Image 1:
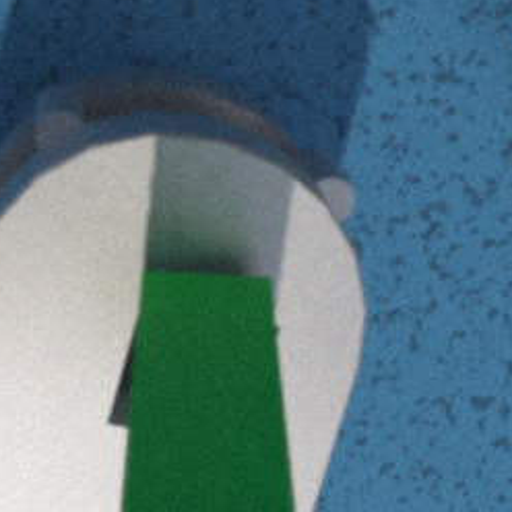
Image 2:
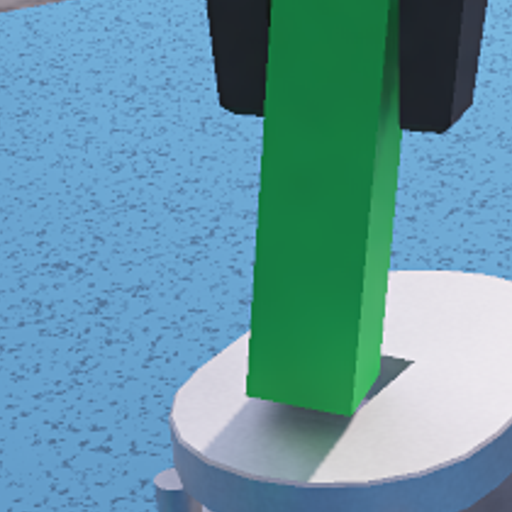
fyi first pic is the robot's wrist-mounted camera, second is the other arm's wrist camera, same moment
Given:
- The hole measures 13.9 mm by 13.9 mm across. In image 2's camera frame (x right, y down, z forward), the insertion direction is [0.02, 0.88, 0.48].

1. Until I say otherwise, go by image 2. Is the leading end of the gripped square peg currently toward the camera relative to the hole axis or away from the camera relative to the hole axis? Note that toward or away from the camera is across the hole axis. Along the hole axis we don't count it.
Toward
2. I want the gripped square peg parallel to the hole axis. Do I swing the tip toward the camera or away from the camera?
Away
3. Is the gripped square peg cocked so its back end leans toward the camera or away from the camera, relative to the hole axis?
Away
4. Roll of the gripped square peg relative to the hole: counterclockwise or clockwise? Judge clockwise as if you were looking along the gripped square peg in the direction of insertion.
Counterclockwise
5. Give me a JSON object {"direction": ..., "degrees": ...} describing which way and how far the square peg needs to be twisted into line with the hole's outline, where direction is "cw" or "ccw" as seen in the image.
{"direction": "cw", "degrees": 15}
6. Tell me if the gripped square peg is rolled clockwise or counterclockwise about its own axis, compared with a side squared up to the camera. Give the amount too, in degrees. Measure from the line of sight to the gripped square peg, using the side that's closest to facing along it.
14° clockwise
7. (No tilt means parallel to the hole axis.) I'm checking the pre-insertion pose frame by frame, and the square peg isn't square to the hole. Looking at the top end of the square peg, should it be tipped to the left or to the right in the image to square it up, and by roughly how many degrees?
To the left, about 8°
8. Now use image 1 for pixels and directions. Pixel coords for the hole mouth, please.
(193, 375)
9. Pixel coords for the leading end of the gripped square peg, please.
(204, 331)
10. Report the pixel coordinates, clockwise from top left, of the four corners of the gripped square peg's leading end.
(141, 270), (270, 277), (266, 392), (140, 384)
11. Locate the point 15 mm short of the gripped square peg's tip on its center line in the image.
(204, 432)
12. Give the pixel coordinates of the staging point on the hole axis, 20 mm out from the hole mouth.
(223, 506)
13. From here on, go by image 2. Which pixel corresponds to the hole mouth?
(334, 375)
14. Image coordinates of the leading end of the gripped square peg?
(313, 385)
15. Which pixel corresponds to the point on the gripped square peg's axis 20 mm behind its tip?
(327, 219)
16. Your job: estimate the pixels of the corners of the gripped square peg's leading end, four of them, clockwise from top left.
(277, 355), (379, 374), (351, 416), (245, 396)
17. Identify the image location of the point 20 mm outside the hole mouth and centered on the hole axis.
(322, 215)
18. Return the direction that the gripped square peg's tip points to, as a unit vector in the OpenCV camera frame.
[-0.12, 0.90, 0.43]
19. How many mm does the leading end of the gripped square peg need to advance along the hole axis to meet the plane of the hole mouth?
1.4 mm
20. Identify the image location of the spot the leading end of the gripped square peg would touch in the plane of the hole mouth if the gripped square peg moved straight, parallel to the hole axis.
(314, 395)
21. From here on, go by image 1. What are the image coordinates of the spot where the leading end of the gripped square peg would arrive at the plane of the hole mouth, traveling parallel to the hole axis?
(202, 324)
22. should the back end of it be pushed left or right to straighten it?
right
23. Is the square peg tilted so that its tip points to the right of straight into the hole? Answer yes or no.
yes
